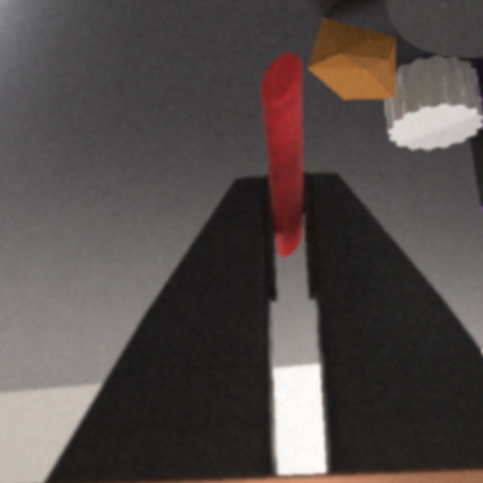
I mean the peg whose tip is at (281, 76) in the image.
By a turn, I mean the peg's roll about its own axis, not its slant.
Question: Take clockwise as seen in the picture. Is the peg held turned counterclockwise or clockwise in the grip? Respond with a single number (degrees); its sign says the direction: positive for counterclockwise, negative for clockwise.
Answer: -21
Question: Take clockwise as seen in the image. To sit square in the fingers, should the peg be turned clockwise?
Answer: No
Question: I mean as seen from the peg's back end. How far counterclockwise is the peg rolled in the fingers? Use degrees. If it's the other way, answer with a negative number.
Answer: 21
